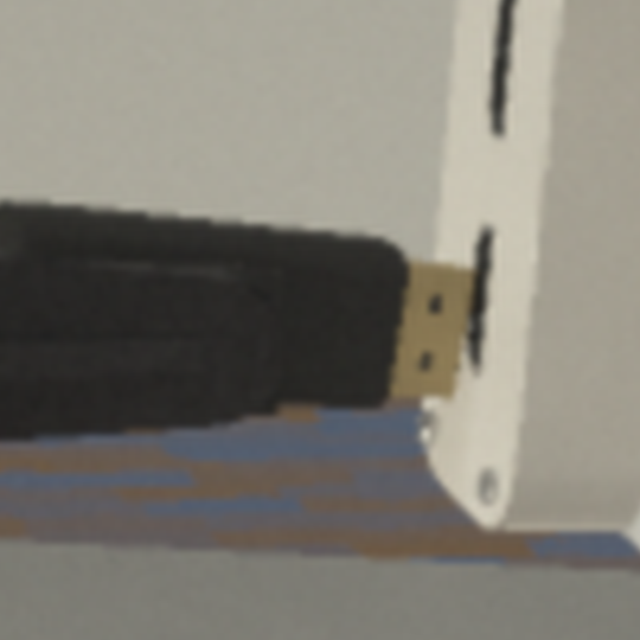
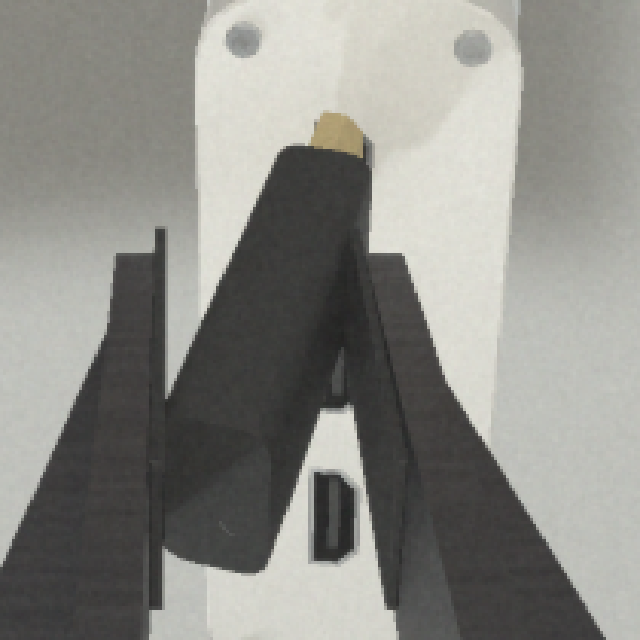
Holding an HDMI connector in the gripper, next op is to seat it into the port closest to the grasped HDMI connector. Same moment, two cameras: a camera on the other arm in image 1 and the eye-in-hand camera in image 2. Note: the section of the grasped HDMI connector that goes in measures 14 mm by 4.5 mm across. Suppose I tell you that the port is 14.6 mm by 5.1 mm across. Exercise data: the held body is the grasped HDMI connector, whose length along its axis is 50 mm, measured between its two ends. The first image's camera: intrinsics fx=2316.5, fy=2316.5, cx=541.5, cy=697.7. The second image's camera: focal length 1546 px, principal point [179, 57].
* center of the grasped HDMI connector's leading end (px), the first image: [457, 330]
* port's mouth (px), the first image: [479, 297]
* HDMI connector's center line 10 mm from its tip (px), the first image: [373, 323]
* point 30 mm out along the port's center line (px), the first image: [201, 285]
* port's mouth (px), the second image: [342, 183]
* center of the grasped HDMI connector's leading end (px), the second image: [341, 165]
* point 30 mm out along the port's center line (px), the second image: [329, 349]
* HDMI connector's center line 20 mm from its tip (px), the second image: [297, 278]
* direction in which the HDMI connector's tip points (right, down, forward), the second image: [0.30, -0.50, 0.81]
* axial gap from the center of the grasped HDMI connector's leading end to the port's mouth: 2 mm
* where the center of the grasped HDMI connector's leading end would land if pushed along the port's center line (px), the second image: [342, 155]
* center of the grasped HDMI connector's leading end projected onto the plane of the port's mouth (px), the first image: [476, 331]

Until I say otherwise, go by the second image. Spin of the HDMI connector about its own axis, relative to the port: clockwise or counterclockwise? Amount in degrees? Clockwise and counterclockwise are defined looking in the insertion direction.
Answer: 1° clockwise

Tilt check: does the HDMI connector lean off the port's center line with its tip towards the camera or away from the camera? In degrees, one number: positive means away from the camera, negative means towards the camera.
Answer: -5

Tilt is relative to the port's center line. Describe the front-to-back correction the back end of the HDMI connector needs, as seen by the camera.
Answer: Leaning toward the camera

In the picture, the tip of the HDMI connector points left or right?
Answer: right

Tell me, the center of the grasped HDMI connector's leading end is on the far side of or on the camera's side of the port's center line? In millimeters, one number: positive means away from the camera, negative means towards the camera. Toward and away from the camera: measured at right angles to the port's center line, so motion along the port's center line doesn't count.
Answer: -4

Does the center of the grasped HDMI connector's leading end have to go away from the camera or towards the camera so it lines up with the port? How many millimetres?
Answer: 4 mm away
